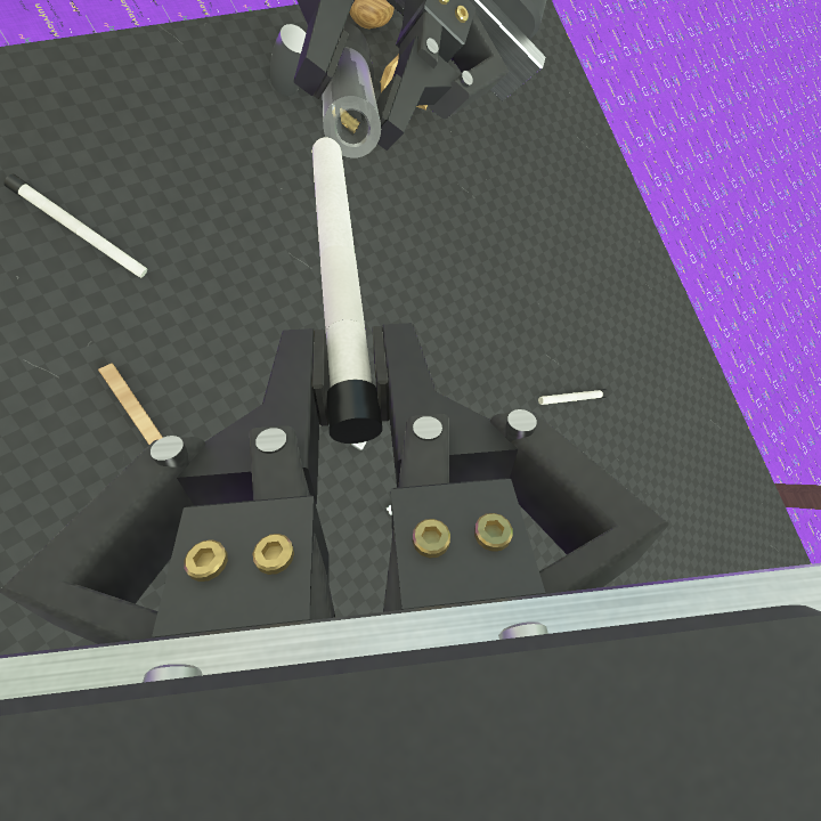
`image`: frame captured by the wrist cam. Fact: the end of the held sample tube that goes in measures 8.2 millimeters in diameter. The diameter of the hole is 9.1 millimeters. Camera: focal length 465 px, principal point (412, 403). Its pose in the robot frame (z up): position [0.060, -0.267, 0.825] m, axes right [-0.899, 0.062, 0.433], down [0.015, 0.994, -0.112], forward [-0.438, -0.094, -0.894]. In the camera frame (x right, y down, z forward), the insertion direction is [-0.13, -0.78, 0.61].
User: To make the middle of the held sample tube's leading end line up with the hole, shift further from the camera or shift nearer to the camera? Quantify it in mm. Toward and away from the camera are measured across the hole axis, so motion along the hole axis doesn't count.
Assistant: nearer, 4 mm
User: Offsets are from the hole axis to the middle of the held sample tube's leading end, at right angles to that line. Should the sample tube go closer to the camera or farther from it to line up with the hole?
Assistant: Closer
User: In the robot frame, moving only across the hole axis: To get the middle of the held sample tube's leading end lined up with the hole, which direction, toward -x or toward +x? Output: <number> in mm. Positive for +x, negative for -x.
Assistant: -6
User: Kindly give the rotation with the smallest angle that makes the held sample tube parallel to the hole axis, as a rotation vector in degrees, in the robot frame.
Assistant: [5, 1, -3]
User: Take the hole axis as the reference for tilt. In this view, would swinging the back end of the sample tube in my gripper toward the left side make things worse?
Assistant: No
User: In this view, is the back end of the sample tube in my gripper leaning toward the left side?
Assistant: No
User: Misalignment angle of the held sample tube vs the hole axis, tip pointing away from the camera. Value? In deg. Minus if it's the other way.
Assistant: -6.4
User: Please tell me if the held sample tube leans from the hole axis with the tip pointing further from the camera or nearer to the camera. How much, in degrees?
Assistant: nearer, 6.4°
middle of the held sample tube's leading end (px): (326, 150)
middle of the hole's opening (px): (352, 128)
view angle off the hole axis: 21.6°
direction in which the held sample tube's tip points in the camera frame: [-0.15, -0.85, 0.51]
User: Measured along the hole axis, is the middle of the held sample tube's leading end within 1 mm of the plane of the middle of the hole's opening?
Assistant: no
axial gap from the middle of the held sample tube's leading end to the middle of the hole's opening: 5 mm
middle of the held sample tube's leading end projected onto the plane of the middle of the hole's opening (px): (326, 141)
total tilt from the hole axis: 6.6°
